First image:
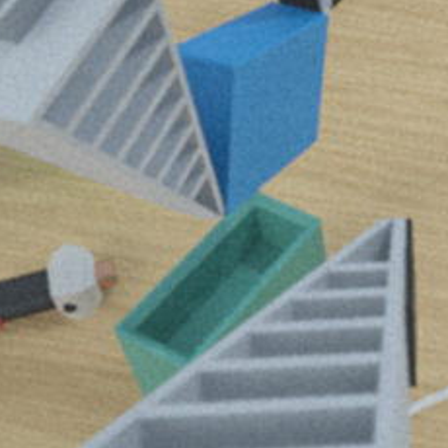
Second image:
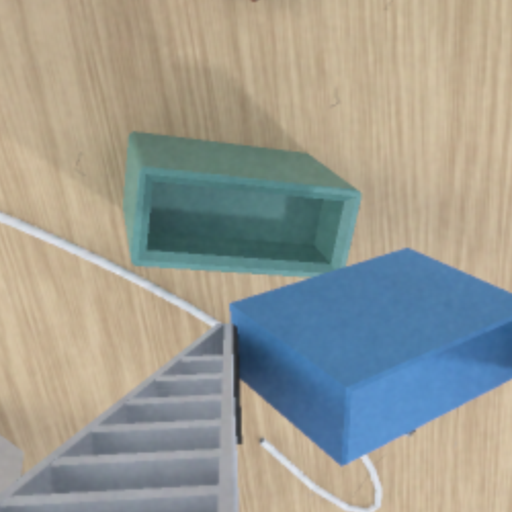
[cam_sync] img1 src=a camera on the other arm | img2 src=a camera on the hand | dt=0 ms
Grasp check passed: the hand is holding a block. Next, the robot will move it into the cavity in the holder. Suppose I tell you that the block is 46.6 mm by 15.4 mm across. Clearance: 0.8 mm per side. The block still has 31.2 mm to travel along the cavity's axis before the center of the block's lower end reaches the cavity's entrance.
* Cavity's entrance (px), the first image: (222,271)
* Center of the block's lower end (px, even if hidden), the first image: (246,169)
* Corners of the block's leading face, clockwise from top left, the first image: (166,199), (264,129), (314,143), (225,216)
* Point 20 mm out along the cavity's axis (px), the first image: (208,219)
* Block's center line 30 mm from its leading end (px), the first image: (253,49)
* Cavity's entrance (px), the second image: (249,227)
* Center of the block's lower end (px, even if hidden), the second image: (323,304)
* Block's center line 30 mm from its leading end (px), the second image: (429,369)
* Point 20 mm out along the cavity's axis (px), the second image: (269,256)
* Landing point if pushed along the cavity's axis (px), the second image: (284,253)
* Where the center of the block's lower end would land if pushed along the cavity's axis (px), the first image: (265,253)

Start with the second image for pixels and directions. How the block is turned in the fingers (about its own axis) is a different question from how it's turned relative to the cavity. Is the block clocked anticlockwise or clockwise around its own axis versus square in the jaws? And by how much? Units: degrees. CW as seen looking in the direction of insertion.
Clockwise, 1 degree

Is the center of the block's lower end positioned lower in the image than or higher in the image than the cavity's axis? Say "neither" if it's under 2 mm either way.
Lower

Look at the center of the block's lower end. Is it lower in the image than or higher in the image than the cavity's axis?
Lower

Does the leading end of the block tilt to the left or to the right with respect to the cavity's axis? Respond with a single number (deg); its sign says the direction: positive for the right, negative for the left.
-21

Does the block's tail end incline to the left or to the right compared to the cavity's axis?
Right

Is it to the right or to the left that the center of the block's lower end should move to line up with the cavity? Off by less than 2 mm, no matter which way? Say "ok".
Left

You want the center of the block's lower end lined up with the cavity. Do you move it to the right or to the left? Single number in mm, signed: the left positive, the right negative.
9.0

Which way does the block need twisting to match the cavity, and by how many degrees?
Clockwise, 11°
